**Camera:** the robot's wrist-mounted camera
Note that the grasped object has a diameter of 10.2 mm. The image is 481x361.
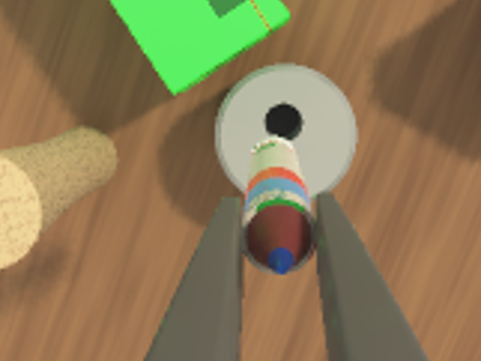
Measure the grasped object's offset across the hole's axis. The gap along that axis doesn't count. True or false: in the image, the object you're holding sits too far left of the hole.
True

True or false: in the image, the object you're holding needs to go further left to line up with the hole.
False

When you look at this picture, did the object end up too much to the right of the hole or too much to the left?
left

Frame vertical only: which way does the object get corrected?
Toward the top

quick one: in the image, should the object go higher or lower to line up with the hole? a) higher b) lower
a

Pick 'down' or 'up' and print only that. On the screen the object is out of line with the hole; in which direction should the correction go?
up
